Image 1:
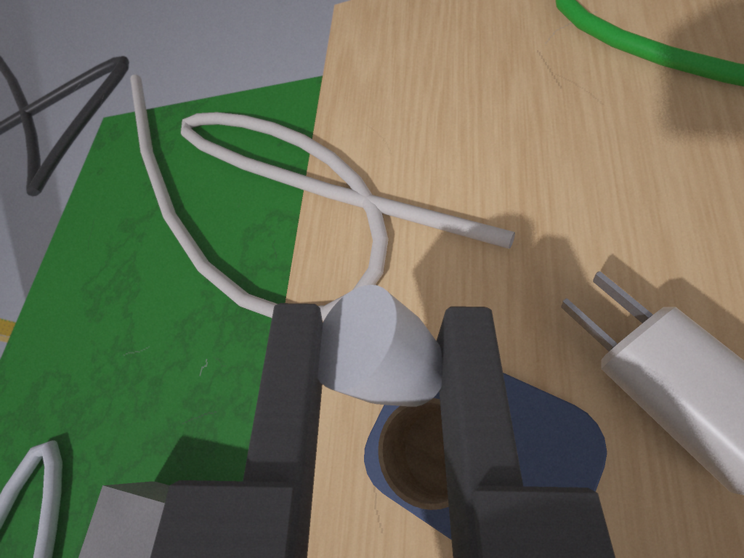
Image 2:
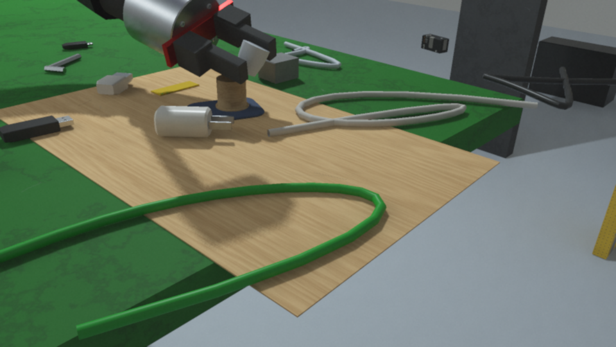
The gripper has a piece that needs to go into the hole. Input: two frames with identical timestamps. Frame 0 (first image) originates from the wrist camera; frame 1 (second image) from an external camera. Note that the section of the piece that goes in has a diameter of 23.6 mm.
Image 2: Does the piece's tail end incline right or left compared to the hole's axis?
Right
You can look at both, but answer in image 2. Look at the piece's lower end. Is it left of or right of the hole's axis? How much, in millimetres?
Right, 13 mm
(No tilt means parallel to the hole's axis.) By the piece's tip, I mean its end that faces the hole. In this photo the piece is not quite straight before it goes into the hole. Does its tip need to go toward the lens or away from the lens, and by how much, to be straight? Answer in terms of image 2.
Away from the lens, 9°
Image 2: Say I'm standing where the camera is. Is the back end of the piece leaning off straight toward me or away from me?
Away
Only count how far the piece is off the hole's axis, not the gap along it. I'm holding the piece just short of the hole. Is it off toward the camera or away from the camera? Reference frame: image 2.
It's off toward the camera.
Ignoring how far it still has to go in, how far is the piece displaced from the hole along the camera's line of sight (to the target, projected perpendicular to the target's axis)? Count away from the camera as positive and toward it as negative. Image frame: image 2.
-13 mm
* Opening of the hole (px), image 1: [427, 450]
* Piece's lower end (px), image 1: [417, 371]
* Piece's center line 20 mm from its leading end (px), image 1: [365, 342]
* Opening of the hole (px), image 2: [231, 77]
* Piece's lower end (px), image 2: [245, 72]
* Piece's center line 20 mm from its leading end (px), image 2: [254, 51]
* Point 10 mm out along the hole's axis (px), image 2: [230, 66]
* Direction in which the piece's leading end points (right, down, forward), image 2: [-0.42, 0.88, 0.25]
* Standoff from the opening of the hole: 9 mm
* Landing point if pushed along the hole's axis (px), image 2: [246, 82]
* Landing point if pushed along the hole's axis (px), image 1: [424, 377]
